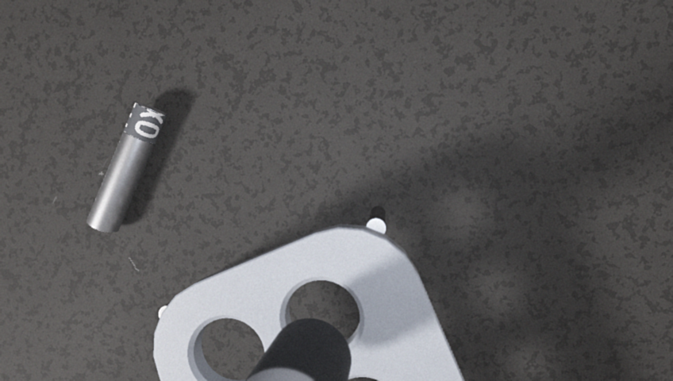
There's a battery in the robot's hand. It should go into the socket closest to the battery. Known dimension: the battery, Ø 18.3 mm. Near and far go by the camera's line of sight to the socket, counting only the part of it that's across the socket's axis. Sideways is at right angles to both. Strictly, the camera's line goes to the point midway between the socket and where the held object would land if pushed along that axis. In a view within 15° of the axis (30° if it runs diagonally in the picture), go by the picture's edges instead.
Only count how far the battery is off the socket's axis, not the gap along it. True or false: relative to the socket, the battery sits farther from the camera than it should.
True
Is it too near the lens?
No
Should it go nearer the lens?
Yes
